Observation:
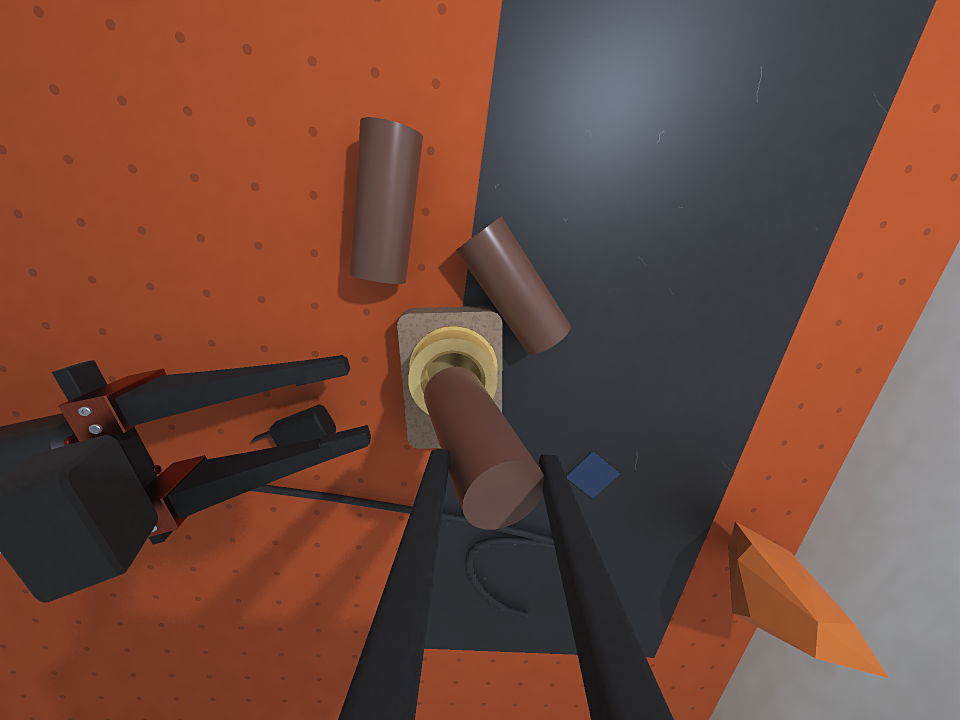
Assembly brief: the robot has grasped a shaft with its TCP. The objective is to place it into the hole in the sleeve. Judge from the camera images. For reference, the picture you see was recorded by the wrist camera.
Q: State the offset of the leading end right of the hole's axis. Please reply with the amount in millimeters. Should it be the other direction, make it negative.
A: 0
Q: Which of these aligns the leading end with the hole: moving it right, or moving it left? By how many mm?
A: 0 mm
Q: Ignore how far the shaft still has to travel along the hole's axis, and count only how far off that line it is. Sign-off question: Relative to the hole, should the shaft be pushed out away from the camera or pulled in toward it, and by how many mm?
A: In toward the camera, 3 mm
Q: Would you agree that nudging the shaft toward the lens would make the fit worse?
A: No
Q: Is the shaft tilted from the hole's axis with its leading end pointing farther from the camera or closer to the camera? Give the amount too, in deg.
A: 6 degrees closer
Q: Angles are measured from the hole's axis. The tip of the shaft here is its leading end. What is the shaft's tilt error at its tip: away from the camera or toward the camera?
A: The tip is off by 6° toward the camera.
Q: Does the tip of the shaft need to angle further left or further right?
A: Further right
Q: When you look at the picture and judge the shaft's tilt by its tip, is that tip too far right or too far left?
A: The tip is too far left.
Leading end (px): (452, 393)
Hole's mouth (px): (453, 381)
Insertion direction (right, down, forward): [-0.05, -0.32, 0.95]
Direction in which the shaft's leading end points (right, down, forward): [-0.31, -0.40, 0.86]
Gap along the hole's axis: 9 mm
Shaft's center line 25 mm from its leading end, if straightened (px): (452, 415)
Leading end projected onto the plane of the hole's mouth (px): (453, 386)
